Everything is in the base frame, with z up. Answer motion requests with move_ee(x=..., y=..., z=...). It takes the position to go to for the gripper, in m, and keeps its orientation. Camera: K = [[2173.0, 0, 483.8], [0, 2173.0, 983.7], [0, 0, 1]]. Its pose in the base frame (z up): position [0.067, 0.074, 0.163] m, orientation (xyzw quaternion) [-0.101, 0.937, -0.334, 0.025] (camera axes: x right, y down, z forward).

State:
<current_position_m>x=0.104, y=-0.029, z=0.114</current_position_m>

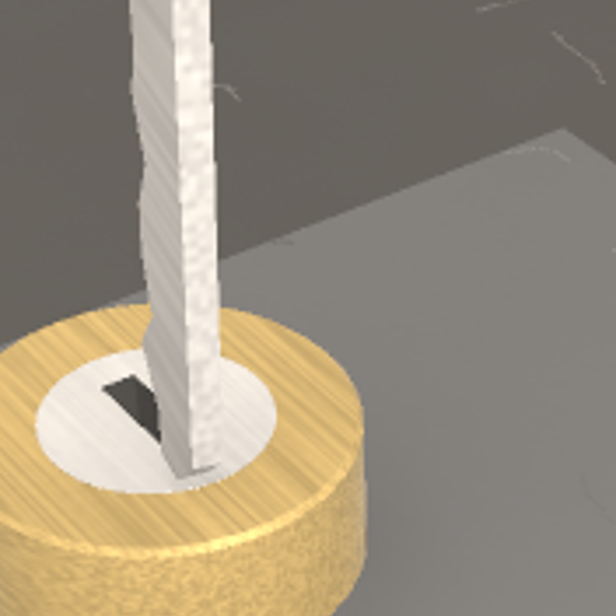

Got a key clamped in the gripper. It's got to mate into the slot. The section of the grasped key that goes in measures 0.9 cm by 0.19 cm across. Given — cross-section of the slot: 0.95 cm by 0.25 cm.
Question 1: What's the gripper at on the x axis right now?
0.104 m
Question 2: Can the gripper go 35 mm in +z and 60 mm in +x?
move_ee(x=0.164, y=-0.029, z=0.149)
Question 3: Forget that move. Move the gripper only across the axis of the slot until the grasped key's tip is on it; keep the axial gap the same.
move_ee(x=0.107, y=-0.033, z=0.114)
